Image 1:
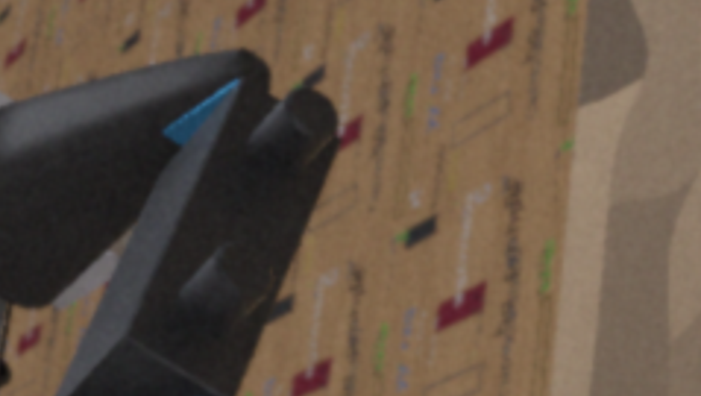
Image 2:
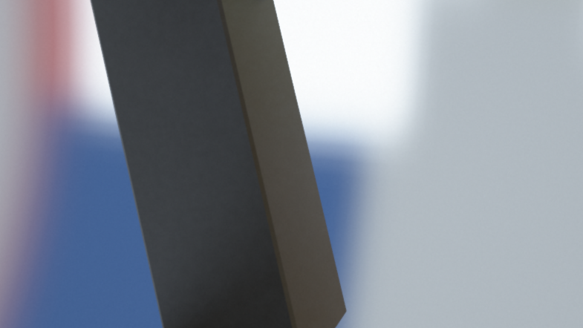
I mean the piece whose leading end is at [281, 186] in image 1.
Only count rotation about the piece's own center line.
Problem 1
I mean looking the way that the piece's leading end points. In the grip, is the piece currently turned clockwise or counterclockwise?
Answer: counterclockwise
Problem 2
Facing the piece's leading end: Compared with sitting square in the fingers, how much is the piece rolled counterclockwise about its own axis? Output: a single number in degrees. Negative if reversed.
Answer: -14
